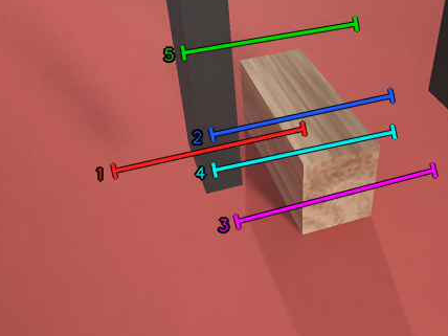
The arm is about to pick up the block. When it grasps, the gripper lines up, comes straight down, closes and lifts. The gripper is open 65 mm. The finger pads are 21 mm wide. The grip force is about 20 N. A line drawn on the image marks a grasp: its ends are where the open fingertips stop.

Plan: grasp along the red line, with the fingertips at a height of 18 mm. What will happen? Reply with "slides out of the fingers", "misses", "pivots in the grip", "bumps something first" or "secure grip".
bumps something first
